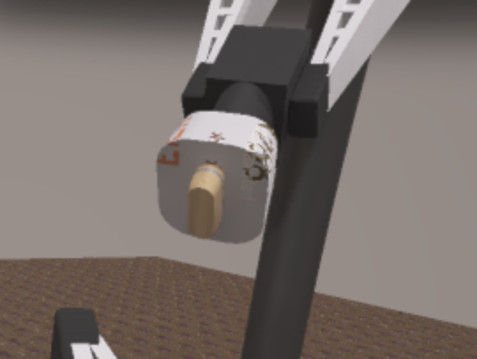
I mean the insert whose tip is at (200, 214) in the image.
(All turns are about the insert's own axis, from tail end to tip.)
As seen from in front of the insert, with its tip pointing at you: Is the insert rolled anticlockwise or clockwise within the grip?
clockwise
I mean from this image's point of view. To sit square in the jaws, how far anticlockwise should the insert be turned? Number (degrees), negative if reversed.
+6
